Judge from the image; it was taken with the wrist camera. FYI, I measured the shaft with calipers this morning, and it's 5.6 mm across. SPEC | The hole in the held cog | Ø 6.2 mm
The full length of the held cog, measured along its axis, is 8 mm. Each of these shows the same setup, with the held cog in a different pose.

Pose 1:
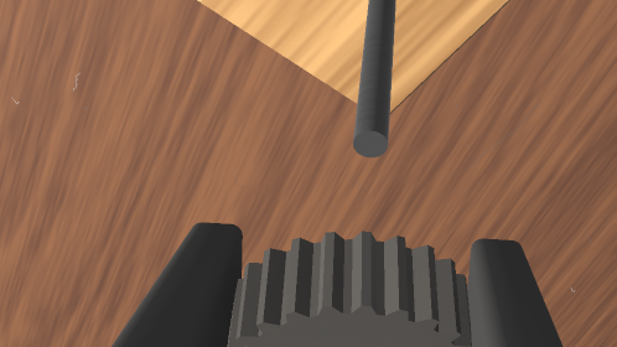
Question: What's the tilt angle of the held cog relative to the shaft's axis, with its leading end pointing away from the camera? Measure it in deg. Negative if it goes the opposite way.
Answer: -10

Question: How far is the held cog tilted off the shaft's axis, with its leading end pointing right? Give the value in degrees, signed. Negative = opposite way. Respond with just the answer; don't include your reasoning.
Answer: -4
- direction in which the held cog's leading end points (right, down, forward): [-0.02, -0.66, 0.75]

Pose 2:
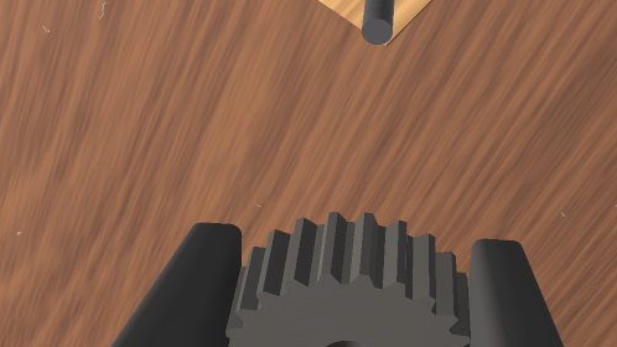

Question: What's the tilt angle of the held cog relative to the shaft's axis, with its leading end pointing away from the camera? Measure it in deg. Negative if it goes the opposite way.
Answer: 0

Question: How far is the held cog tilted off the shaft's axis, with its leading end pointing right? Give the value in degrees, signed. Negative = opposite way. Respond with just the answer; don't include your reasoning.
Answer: 0
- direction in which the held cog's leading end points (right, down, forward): [0.03, -0.51, 0.86]

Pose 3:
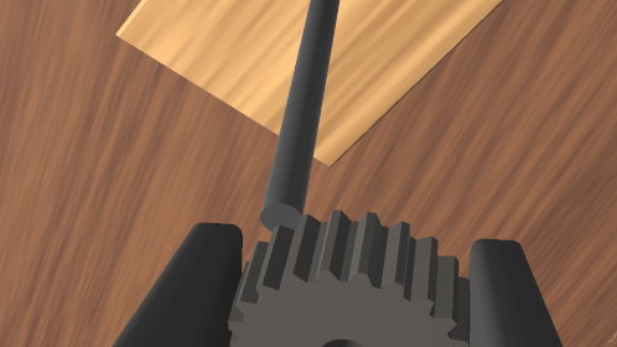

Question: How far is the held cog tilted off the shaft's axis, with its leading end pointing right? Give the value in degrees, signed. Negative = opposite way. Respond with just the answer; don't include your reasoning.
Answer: 4
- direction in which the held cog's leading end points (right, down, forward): [0.10, -0.50, 0.86]

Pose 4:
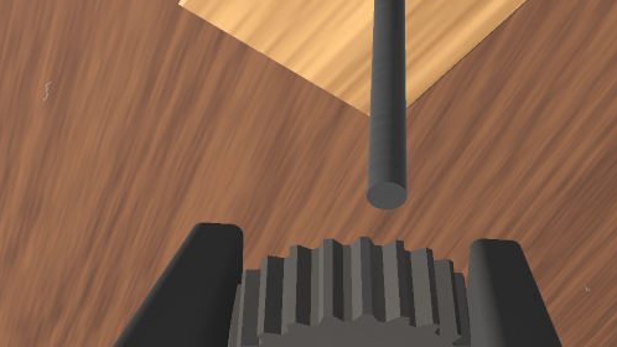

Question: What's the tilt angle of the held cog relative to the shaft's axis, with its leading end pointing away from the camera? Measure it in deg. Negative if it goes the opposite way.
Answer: -9

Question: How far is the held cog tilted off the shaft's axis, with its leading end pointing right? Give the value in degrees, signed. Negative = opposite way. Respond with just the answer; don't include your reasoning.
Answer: -4
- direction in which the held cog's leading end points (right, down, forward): [-0.06, -0.69, 0.72]

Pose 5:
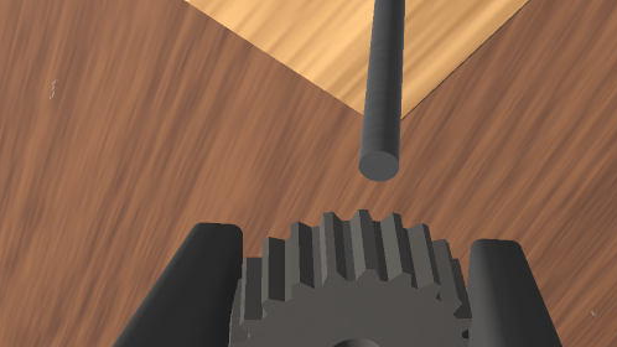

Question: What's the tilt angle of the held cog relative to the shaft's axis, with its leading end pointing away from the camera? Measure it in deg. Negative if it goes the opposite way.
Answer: 1

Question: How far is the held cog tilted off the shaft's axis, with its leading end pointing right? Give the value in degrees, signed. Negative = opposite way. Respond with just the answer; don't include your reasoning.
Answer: -9
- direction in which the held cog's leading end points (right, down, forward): [-0.12, -0.50, 0.86]

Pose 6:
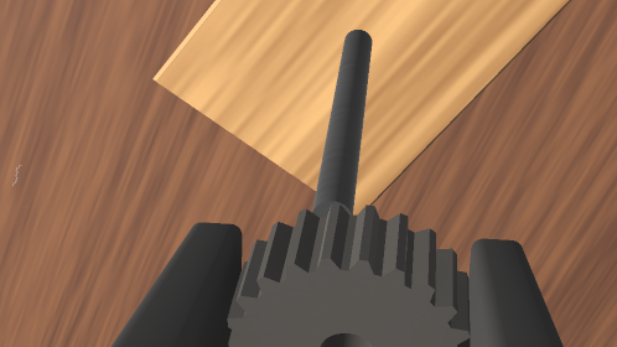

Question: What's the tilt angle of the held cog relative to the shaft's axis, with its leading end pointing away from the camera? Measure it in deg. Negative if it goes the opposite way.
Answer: -5

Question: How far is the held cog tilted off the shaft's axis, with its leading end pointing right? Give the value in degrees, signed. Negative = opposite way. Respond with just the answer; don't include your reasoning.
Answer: 2
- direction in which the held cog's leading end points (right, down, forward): [0.06, -0.43, 0.90]

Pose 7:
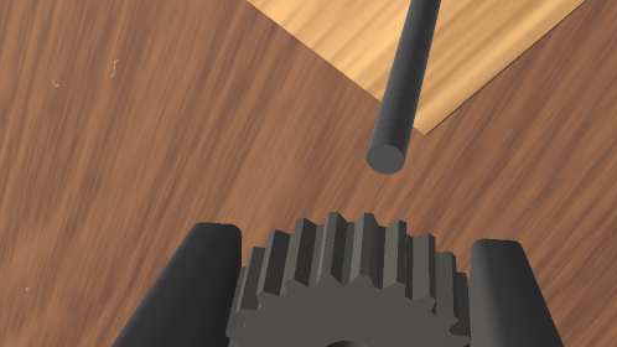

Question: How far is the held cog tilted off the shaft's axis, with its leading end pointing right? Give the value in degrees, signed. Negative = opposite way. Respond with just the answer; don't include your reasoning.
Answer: -8
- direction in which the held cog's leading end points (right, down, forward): [0.03, -0.51, 0.86]

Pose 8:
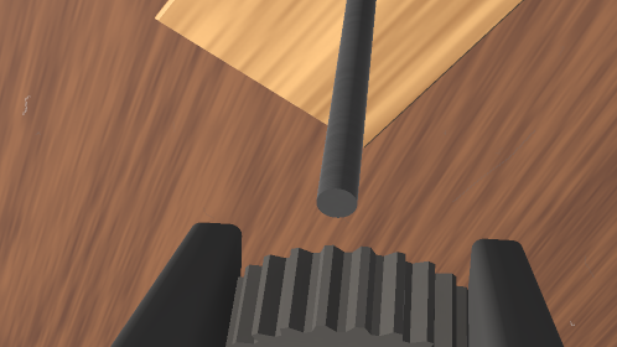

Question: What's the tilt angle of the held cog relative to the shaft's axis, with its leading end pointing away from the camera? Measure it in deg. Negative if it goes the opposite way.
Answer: -16
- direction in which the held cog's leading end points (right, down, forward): [0.05, -0.74, 0.67]
